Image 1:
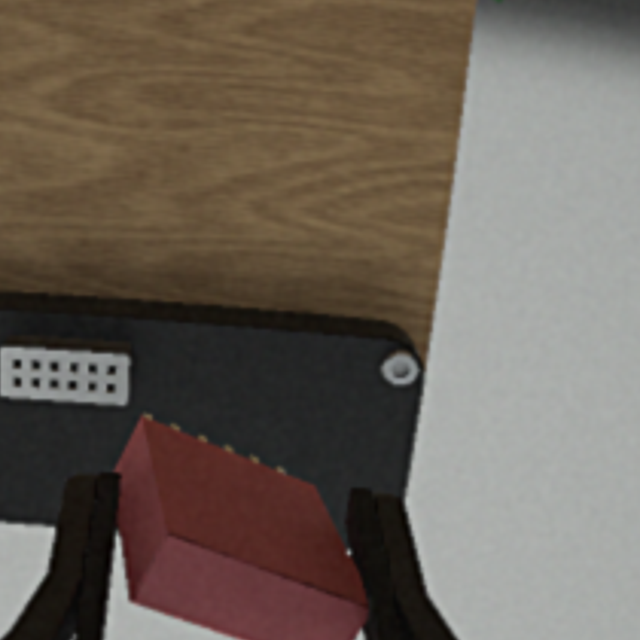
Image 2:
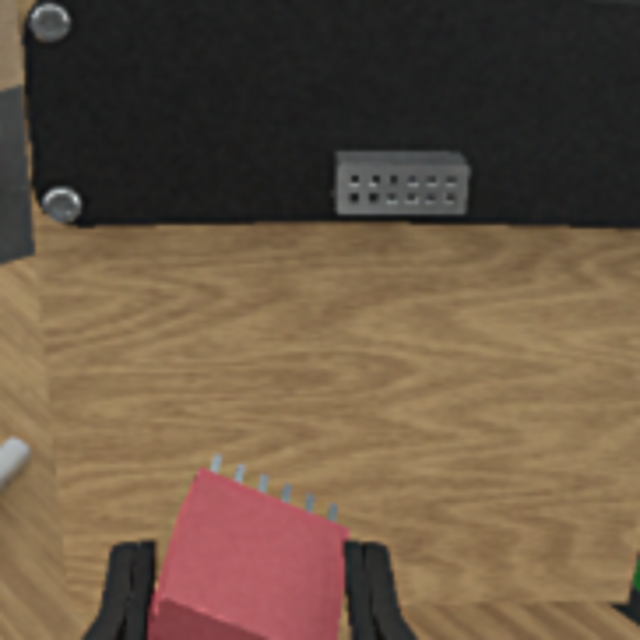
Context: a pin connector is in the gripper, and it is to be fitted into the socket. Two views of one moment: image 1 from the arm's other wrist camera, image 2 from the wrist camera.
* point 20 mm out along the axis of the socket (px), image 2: (419,232)
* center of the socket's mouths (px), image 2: (402,189)
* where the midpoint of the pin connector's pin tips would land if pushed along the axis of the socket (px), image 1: (218,293)
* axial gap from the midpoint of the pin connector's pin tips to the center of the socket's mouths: 70 mm
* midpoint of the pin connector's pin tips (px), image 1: (206,457)
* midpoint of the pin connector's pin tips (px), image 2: (270,491)
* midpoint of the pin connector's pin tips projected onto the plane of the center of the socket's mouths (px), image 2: (252,278)
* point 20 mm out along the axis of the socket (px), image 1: (46,417)

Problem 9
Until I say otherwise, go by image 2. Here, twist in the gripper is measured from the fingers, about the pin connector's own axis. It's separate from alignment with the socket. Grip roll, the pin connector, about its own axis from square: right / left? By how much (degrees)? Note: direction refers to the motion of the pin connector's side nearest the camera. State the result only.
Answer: right, 22°

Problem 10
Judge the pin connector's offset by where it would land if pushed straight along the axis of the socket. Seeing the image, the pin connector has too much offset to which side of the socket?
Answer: The left

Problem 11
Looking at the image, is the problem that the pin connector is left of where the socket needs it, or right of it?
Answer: It's left of it.

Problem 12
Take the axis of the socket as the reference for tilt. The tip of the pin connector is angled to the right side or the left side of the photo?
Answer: It is angled to the right side.

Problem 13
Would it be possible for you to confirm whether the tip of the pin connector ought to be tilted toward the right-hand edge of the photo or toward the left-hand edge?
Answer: It ought to be tilted toward the left-hand edge.
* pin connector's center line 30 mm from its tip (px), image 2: (240,633)
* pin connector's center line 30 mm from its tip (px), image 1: (249,588)
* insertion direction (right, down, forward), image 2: [-0.03, -0.62, 0.79]

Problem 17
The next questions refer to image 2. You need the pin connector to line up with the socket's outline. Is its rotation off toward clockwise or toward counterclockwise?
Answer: It's off toward clockwise.

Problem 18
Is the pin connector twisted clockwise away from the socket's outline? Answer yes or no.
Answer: Yes

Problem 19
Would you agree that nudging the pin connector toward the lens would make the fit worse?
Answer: No

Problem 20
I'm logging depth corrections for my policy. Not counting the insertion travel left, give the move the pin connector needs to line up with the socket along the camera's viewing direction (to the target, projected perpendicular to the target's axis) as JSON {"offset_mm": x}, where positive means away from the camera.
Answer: {"offset_mm": -11}
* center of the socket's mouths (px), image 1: (63,376)
